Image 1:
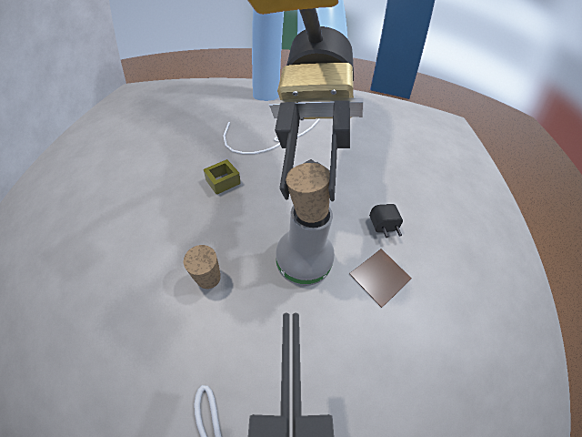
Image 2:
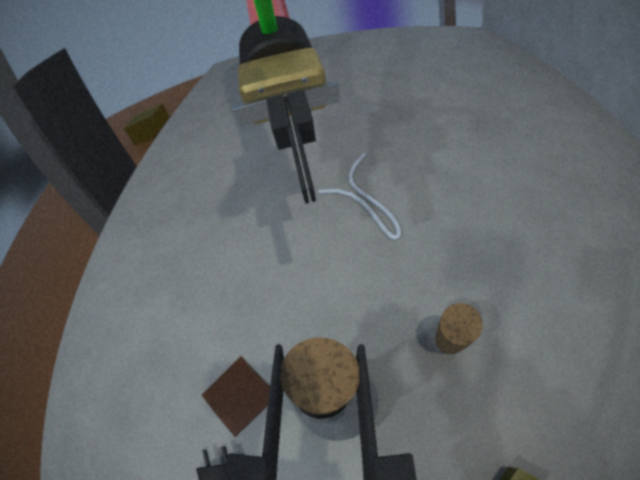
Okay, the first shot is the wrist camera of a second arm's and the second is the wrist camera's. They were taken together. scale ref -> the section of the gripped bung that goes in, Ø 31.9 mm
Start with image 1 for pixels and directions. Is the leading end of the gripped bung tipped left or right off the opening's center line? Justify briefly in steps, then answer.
Leading end at [312, 209]
30 mm back along its center line: [309, 184]
If it were straight, that would be at [316, 184]
The difference has a component of 7.3 px left
At about 1.29 px/mm, that's 7.3 / 1.29 = 5.7 mm
Its tail end leans asin(5.7 / 30) = 11° that way, so its leading end points right
Final answer: Right
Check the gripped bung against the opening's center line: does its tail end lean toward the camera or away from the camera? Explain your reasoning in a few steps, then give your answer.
Leading end at [312, 209]
30 mm back along its center line: [309, 184]
If it were straight, that would be at [316, 184]
The difference has a component of 0.9 px toward the camera
At about 0.86 px/mm, that's 0.9 / 0.86 = 1.0 mm
Its tail end leans asin(1.0 / 30) = 2° that way, so its leading end points away from the camera
Final answer: Toward
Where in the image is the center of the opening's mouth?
[311, 213]
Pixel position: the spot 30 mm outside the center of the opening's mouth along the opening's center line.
[315, 188]
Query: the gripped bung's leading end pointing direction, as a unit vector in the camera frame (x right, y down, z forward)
[0.15, 0.63, 0.76]
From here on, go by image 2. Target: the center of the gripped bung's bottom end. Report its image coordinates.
[319, 389]
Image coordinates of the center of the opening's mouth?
[321, 390]
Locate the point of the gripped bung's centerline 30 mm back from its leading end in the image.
[319, 377]
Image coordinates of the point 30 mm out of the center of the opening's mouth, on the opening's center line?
[309, 382]
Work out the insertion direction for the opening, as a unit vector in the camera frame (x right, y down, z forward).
[0.19, 0.60, 0.78]
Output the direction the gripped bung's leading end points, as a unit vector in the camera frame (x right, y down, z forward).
[0.00, 0.64, 0.77]
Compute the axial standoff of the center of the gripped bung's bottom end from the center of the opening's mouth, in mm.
4.6 mm
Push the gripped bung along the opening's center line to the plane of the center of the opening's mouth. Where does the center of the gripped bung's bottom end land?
[321, 390]
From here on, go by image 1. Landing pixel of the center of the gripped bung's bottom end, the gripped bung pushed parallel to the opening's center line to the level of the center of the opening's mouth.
[311, 213]
